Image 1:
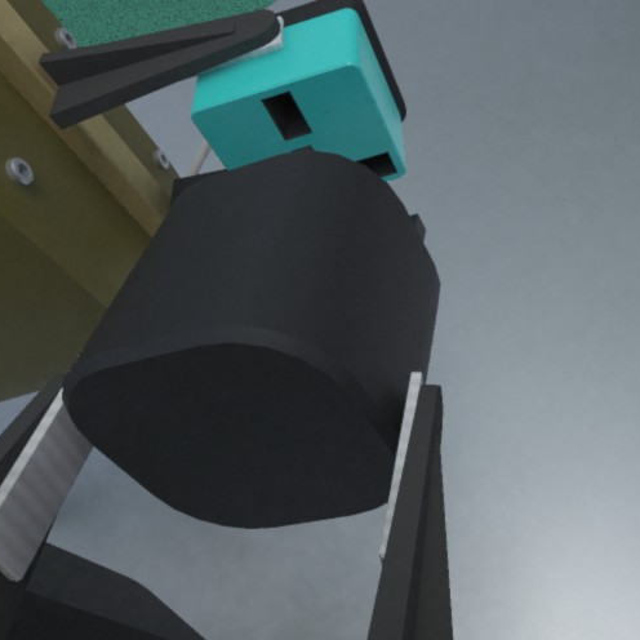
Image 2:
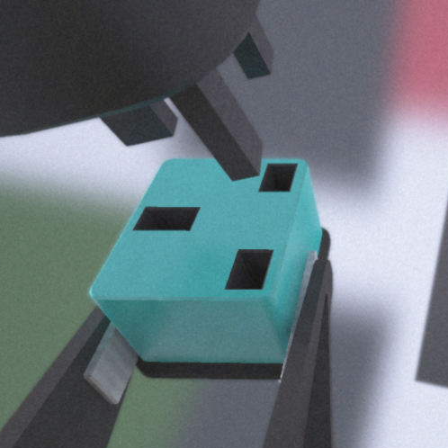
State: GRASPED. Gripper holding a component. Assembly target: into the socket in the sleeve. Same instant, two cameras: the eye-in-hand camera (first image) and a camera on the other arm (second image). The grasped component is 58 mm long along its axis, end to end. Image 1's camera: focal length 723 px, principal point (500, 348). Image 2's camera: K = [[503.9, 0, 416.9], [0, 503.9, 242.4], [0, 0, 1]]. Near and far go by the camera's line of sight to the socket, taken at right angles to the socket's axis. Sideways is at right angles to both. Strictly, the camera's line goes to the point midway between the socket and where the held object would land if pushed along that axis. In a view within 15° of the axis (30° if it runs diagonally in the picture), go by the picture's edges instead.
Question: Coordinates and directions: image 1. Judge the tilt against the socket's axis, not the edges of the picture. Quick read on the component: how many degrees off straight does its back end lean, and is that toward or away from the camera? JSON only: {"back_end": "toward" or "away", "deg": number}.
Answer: {"back_end": "toward", "deg": 5.8}
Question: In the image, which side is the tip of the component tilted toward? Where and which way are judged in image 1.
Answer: Right
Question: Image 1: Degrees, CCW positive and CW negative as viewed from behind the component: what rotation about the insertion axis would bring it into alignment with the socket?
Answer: -5.6°
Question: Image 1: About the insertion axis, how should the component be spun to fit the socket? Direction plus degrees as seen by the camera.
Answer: CW 5.6°
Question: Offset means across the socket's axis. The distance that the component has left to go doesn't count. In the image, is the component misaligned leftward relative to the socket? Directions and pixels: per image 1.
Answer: No
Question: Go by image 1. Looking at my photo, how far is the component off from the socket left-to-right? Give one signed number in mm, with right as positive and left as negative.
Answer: +5 mm
